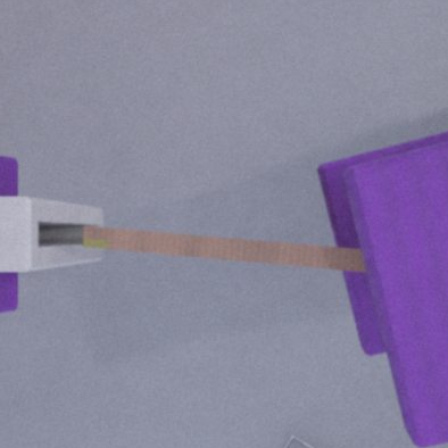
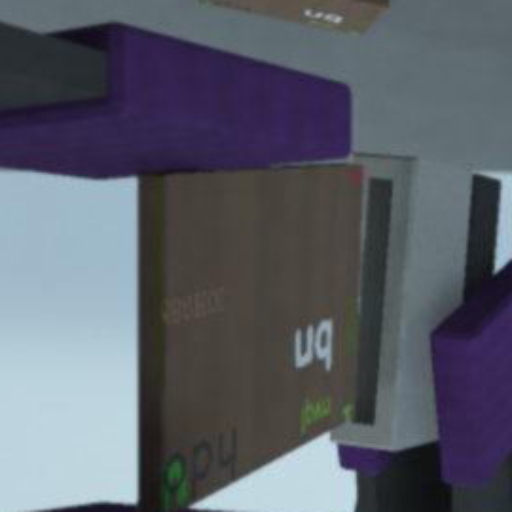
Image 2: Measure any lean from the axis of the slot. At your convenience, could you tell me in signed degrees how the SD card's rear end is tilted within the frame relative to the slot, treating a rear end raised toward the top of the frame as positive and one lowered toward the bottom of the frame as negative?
-8°
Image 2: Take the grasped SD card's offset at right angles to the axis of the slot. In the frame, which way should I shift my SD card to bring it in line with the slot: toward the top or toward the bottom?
bottom
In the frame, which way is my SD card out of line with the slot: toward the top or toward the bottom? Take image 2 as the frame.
top
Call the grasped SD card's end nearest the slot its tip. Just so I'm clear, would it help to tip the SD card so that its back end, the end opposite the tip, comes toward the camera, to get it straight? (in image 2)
No
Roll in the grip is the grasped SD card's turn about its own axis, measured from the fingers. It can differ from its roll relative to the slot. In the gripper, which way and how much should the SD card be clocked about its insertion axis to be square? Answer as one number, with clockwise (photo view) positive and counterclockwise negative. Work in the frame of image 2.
-7°
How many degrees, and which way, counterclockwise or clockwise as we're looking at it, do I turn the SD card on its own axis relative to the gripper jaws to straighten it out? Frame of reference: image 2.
7 degrees counterclockwise
